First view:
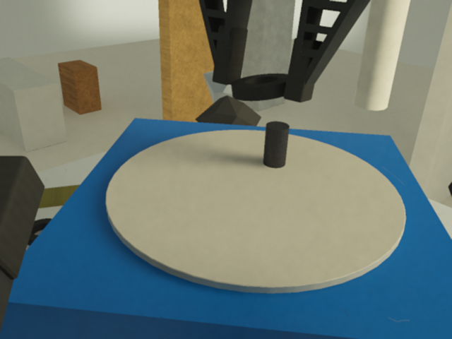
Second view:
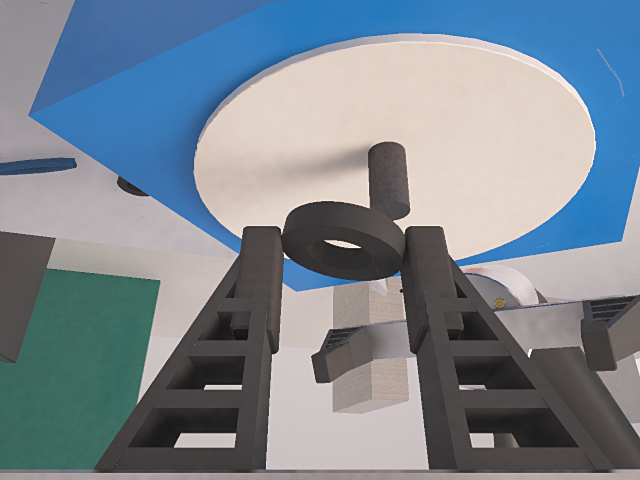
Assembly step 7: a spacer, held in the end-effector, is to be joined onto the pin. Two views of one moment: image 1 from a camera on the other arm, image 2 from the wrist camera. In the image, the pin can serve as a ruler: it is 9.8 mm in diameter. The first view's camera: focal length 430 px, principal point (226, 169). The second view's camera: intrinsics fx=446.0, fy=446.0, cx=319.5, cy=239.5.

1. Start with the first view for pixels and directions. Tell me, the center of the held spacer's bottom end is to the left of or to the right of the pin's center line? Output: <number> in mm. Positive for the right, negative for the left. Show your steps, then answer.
Leading end at (263, 93), pin at (277, 125)
Gap along the axis ≈ 9.9 mm
Pushed straight on, it lands at (261, 114)
Its miss has a component of 17.1 px to the left
Scale that way ≈ 2.35 px/mm
Offset = 17.1 / 2.35 = 7.3 mm
Final answer: -7.3
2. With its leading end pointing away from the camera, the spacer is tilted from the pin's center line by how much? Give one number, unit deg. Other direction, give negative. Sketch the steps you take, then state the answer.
If it were straight, the spacer would be seen about 72° from end-on
It's seen about 77° from end-on
Its tail end leans 77 - 72 = 5° further from the camera, so its leading end points nearer to the camera
Final answer: -5
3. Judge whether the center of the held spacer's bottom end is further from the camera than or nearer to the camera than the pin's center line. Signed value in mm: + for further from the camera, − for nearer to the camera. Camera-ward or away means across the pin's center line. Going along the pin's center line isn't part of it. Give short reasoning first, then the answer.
The first view: leading end at (263, 93), pin at (277, 125)
The second view: leading end at (344, 233), pin at (390, 211)
Let g be the gap along the axis, d the offset away from the first view's camera, and s the offset to the right in the first view
s ≈ -7.3 mm
In the first view it looks 13.3 mm out along the axis: 0.93 g + 0.37 d + 0.01 s = 13.3
In the second view it looks 4.1 mm out along the axis: 0.86 g - 0.48 d - 0.14 s = 4.1
Solving: g = 9.9 mm, d = 11.3 mm
Final answer: 11.3
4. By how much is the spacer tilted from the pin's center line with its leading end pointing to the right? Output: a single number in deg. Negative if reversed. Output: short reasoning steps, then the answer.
Leading end at (263, 93)
10 mm back along its center line: (260, 69)
If it were straight, that would be at (264, 69)
The difference has a component of 3.9 px to the left
At about 2.39 px/mm, that's 3.9 / 2.39 = 1.6 mm
Its tail end leans asin(1.6 / 10) = 9° that way, so its leading end points to the right
Final answer: 9
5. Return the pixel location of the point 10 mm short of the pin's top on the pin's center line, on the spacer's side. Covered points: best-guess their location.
(279, 102)
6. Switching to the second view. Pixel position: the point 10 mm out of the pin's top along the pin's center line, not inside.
(392, 248)
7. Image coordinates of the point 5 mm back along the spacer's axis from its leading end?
(340, 253)
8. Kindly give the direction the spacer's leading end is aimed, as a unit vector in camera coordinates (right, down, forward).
[0.20, -0.88, 0.43]
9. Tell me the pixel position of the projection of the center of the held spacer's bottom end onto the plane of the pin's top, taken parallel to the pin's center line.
(344, 194)
